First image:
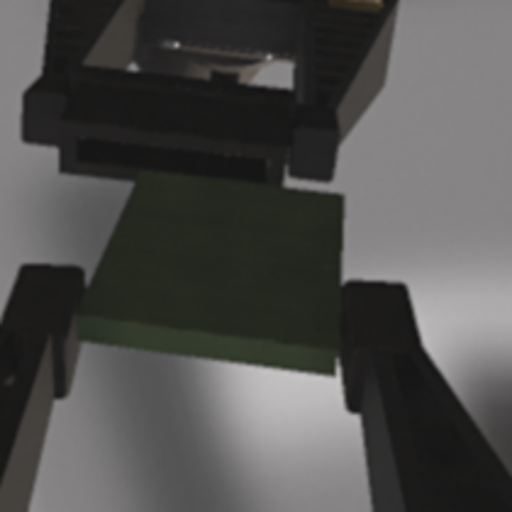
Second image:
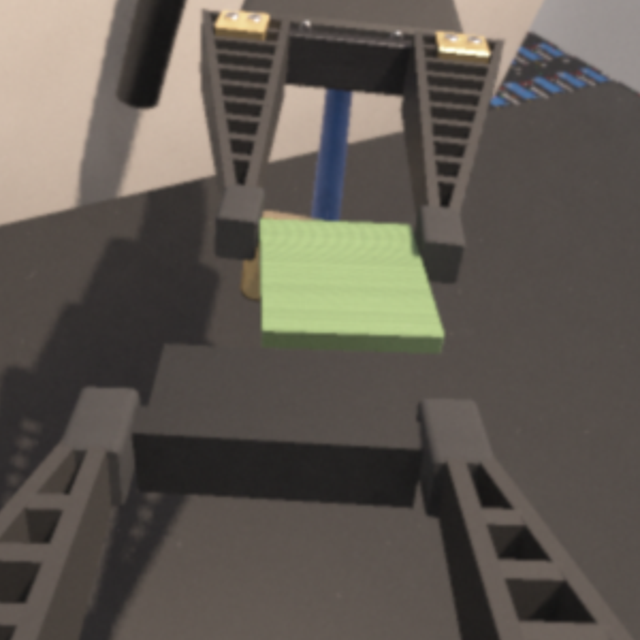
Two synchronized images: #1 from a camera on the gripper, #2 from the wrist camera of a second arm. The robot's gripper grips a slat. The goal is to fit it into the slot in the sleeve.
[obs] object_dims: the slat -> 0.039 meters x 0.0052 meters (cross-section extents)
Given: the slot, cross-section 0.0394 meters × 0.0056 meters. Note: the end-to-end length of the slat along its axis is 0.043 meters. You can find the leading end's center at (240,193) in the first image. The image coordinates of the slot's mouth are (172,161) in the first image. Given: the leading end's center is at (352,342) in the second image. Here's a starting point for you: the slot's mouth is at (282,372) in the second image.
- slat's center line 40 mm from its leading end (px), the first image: (206,334)
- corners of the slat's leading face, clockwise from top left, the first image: (140,169), (345,193), (342,216), (140,192)
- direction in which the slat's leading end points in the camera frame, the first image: [0.15, -0.41, 0.90]
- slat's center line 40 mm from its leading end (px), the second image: (335,235)
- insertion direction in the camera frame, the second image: [-0.06, 0.55, -0.83]
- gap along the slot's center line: 1.2 cm
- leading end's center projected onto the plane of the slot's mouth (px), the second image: (354,384)
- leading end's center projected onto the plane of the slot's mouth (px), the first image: (243,160)
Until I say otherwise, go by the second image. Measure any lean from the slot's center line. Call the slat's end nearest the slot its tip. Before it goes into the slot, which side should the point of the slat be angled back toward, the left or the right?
It should be angled back toward the left.
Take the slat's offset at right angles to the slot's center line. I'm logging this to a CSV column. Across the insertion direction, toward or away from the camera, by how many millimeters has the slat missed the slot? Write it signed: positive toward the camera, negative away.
-3
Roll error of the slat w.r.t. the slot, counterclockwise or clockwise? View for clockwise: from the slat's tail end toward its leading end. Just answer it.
counterclockwise
